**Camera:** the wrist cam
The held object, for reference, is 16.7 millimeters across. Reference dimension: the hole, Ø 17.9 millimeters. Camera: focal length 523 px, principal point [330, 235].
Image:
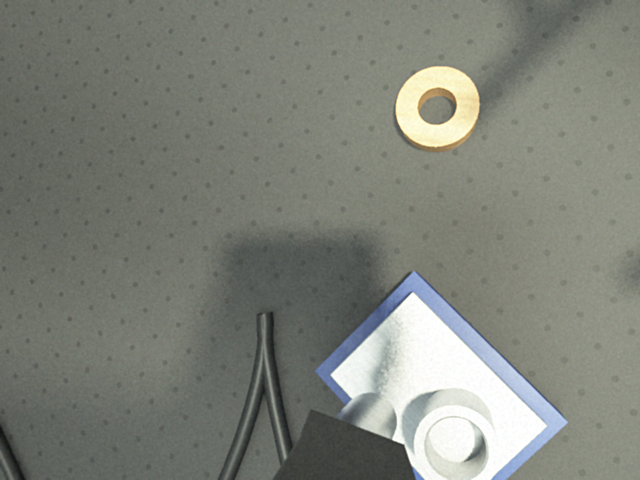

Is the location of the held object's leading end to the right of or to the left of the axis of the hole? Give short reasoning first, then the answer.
Tip at [370, 420], hole at [456, 448]
Gap along the axis ≈ 5.4 mm
Pushed straight in, it lands at [373, 415]
Its miss has a component of 89.2 px to the left
Scale that way ≈ 3.32 px/mm
Offset = 89.2 / 3.32 = 26.9 mm
Answer: left

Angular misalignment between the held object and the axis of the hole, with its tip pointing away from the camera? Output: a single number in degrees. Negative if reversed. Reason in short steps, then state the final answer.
If it were straight, the held object would be seen about 17° from end-on
It's seen about 17° from end-on
Its tail end leans 17 - 17 = 0°
Answer: 0

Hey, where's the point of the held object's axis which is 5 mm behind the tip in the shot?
[367, 424]

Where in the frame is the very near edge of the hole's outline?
[464, 420]

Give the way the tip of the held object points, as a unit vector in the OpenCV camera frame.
[0.24, 0.09, 0.97]

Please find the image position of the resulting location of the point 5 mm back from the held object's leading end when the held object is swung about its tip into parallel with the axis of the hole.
[367, 424]

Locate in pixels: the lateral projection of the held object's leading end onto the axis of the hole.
[456, 454]

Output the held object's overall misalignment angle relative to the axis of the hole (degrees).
0
